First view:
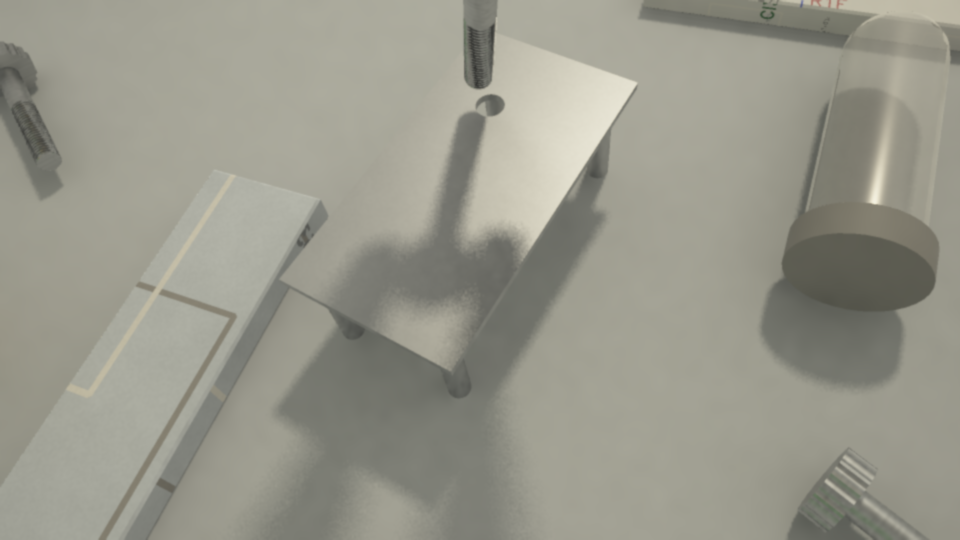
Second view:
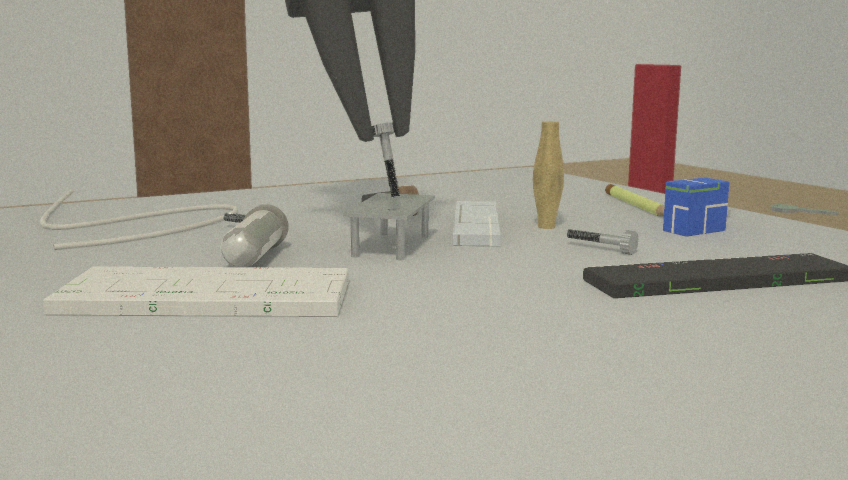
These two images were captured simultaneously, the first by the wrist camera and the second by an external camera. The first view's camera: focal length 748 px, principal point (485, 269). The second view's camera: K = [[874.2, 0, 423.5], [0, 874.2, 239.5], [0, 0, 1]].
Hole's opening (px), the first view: (490, 105)
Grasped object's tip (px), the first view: (478, 76)
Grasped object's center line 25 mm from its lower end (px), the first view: (480, 6)
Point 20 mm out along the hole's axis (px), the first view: (480, 32)
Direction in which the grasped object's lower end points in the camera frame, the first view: [-0.02, 0.23, 0.97]
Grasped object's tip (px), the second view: (395, 197)
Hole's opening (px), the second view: (392, 209)
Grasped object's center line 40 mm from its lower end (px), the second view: (383, 131)
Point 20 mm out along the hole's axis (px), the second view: (392, 176)
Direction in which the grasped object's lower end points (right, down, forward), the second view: [0.19, 0.98, -0.03]
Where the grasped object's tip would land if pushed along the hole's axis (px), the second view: (395, 209)
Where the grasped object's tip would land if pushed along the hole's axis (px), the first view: (482, 102)
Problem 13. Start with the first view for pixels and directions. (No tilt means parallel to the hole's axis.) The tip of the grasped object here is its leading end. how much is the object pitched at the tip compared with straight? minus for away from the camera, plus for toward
-17°
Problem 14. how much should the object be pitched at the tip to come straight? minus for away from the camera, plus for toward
+17°
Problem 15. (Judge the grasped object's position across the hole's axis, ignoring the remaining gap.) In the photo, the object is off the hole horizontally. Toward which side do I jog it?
The right side
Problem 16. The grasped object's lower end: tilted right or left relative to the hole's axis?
Left
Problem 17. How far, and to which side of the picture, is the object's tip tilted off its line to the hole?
5° to the left
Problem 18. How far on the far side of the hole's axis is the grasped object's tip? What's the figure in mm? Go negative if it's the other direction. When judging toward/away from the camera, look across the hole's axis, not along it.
+1.1
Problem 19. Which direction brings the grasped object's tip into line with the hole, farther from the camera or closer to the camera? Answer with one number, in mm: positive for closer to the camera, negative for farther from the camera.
+1.1
